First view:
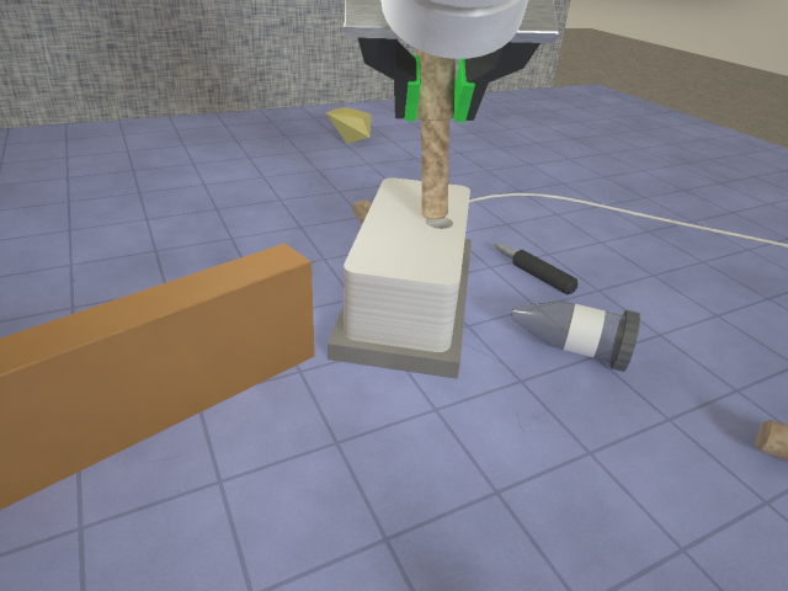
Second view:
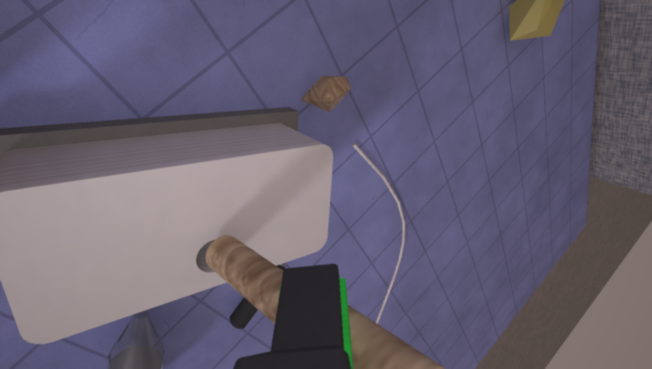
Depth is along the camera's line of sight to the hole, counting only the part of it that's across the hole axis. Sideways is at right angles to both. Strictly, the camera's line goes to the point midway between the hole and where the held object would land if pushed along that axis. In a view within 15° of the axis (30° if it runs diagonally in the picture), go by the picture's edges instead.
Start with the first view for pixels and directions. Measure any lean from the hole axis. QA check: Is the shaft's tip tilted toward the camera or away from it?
The tip is tilted 7° toward the camera.

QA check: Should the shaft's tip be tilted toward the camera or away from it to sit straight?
The tip should be tilted 7° away from the camera.

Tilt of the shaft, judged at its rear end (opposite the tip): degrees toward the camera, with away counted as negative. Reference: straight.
-7°

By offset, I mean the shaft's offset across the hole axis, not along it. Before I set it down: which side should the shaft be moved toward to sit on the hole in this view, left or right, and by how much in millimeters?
Right, 2.9 millimeters

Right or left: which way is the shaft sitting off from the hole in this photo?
left

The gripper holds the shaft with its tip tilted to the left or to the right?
The tip is tilted to the right.

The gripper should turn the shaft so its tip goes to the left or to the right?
So the tip goes to the left.

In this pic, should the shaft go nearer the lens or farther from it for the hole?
Nearer

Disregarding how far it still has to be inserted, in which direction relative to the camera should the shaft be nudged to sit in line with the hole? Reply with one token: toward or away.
toward
